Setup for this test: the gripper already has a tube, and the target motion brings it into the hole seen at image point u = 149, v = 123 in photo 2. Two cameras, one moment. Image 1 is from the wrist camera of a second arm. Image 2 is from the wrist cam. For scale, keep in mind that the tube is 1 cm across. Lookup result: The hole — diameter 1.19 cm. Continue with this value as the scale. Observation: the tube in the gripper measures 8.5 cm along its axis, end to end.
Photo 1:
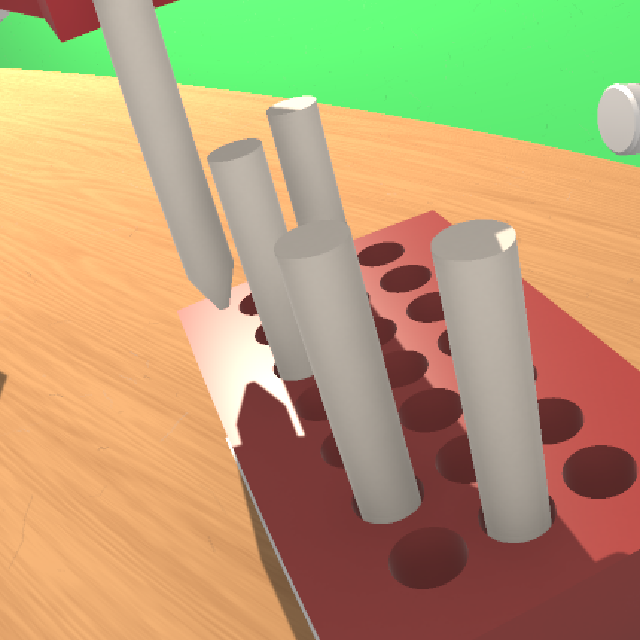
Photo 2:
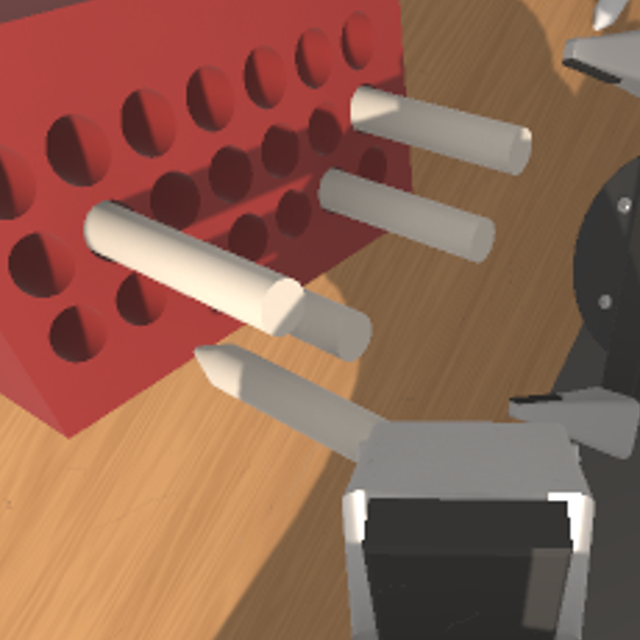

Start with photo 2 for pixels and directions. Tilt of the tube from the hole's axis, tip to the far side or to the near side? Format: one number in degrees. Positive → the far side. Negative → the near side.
0
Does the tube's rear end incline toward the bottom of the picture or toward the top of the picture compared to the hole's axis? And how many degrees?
0°
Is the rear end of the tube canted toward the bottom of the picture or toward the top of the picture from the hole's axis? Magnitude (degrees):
0°
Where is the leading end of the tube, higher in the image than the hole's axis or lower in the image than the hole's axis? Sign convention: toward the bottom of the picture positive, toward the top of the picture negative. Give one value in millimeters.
38.0
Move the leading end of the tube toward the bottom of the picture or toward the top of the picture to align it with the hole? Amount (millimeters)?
up, 38.0 mm
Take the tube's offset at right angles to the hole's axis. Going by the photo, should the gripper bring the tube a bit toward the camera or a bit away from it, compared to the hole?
A bit toward the camera, 18.7 mm.
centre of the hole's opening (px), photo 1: (434, 306)
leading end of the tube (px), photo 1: (223, 306)
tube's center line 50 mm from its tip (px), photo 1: (146, 78)
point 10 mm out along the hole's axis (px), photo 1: (425, 265)
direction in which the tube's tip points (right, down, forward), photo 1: [0.15, 0.76, 0.63]
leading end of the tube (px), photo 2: (198, 351)
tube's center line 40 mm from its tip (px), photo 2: (335, 422)
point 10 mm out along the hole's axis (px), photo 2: (184, 135)
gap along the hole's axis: 11.4 mm
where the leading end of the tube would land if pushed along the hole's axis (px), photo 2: (165, 334)
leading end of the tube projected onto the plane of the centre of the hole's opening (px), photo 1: (240, 350)
